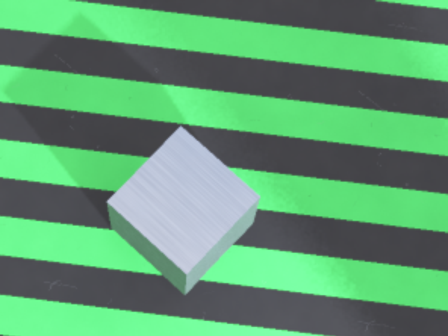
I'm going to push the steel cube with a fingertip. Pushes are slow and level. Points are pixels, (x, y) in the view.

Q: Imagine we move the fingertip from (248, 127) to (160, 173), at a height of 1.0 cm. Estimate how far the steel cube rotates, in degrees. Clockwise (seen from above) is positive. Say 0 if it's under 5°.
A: -41
